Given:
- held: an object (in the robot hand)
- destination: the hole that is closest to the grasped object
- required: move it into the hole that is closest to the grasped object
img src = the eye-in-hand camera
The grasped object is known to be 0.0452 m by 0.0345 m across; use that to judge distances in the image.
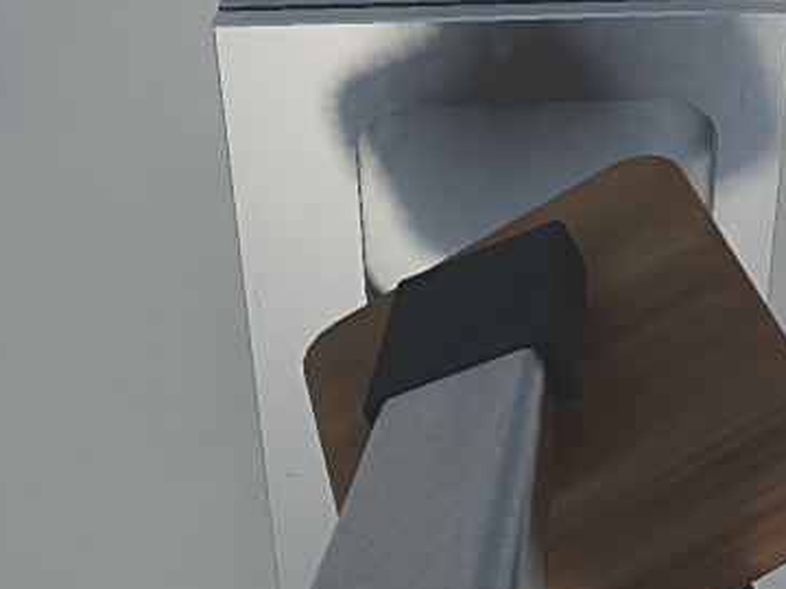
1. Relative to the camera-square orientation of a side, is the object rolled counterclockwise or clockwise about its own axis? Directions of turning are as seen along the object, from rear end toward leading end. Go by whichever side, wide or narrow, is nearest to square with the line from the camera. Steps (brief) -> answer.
Across its leading end, its midline runs from (359, 422) to (705, 224)
Square to the camera, that would run from (347, 408) to (711, 240)
So it's rolled about 8° counterclockwise
=> Counterclockwise
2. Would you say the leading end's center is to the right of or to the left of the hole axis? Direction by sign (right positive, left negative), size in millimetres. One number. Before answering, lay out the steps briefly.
Leading end at (533, 322), hole at (538, 221)
Gap along the axis ≈ 24.1 mm
Pushed straight in, it lands at (521, 201)
Its miss has a component of 15.2 px left
Scale that way ≈ 7.72 px/mm
Offset = 15.2 / 7.72 = 2.0 mm
=> -2.0
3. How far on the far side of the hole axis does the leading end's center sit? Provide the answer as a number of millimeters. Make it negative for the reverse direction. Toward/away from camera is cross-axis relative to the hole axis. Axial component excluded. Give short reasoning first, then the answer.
Leading end at (533, 322), hole at (538, 221)
Gap along the axis ≈ 24.1 mm
Pushed straight in, it lands at (521, 201)
Its miss has a component of 22.4 px to the near side
Scale that way ≈ 6.45 px/mm
Offset = 22.4 / 6.45 = 3.5 mm
=> -3.5
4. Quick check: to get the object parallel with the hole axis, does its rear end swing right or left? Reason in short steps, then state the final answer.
Leading end at (533, 322)
20 mm back along its center line: (599, 477)
If it were straight, that would be at (546, 457)
The difference has a component of 51.5 px right
At about 10.2 px/mm, that's 51.5 / 10.2 = 5.0 mm
Its rear end leans asin(5.0 / 20) = 14° that way, so its leading end points left
=> Left
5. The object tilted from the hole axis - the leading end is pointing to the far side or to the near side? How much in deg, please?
Near side, 14°
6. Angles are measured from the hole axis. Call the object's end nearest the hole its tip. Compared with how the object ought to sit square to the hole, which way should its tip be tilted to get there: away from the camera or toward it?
Away from the camera
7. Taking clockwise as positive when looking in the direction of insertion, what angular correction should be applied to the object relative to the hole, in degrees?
25°
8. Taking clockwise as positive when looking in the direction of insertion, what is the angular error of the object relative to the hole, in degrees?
-25°
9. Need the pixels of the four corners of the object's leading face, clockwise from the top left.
(284, 350), (660, 136), (743, 298), (423, 482)
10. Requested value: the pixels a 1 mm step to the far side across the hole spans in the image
6.4
